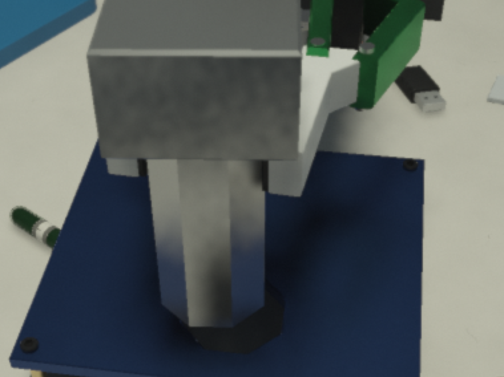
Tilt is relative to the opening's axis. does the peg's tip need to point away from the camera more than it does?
yes
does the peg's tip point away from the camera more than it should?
no
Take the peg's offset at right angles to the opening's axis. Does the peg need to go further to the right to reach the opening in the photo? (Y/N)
Y
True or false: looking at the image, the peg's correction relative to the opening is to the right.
True
